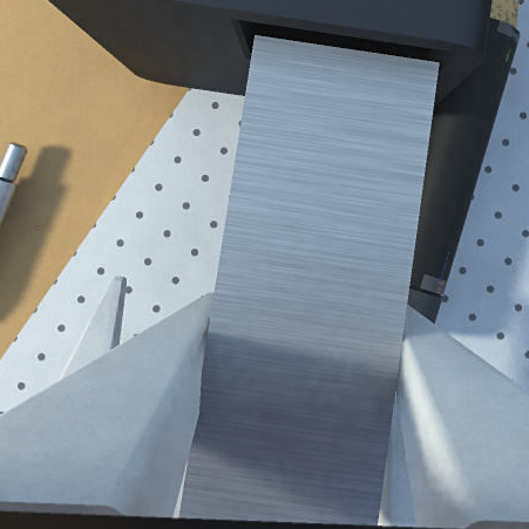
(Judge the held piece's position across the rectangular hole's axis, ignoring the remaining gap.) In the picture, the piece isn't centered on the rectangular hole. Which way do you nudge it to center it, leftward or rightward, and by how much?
Leftward, 1 mm
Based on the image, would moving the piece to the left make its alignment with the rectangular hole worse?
No
